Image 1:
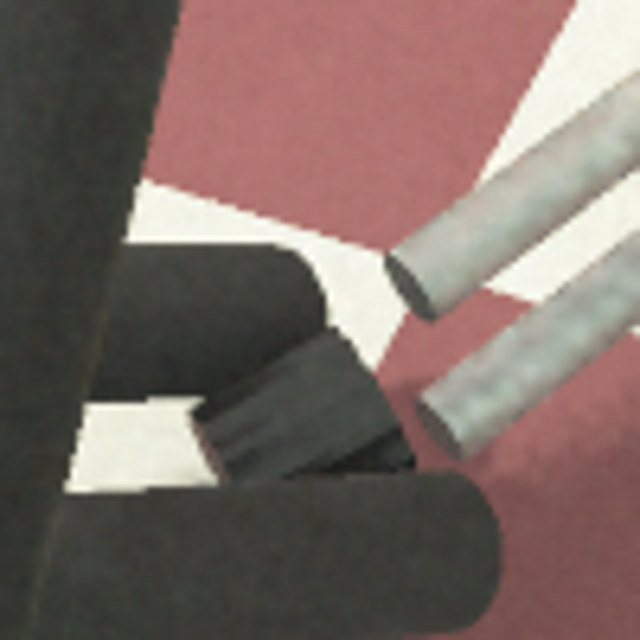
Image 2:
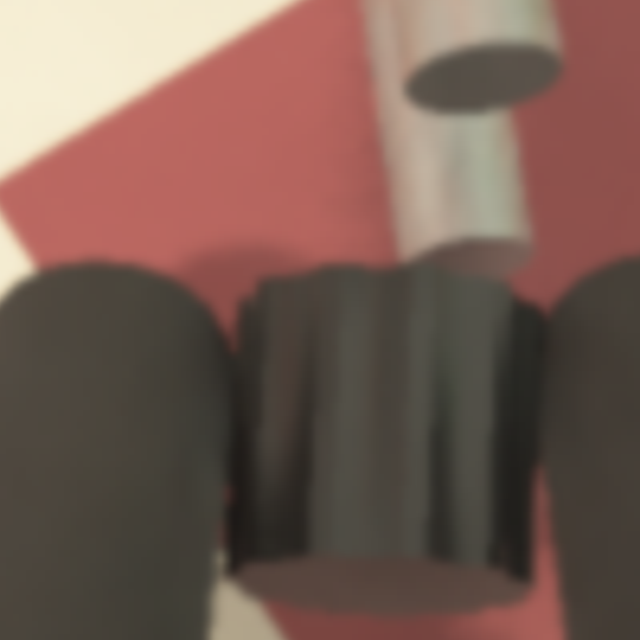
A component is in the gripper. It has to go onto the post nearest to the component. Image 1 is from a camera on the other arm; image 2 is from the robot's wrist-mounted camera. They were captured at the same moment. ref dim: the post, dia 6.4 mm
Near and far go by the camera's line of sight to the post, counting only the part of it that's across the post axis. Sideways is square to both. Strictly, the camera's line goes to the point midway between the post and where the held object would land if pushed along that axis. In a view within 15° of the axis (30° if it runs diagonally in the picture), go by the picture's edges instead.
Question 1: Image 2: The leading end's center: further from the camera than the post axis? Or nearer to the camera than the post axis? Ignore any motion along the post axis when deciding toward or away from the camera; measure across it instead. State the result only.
nearer
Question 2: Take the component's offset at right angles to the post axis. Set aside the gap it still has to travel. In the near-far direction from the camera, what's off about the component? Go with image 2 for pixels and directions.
It's too near the camera.
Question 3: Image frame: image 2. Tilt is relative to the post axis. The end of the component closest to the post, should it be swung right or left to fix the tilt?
It should be swung left.
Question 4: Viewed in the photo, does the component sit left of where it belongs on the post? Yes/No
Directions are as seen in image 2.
Yes
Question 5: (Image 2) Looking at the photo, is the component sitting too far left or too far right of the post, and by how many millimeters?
Too far left, 4 mm
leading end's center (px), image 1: (377, 405)
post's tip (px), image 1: (438, 430)
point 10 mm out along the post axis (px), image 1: (338, 508)
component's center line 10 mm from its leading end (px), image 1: (265, 470)
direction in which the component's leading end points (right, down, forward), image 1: [0.83, -0.43, 0.35]
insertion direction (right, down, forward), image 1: [0.73, -0.50, 0.47]
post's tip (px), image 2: (467, 262)
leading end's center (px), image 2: (389, 312)
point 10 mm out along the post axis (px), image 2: (498, 461)
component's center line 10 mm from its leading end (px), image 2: (381, 521)
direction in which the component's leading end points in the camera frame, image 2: [0.04, -0.98, 0.20]
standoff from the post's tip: 3 mm
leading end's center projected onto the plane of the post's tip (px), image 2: (381, 258)
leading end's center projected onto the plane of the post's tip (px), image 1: (404, 385)
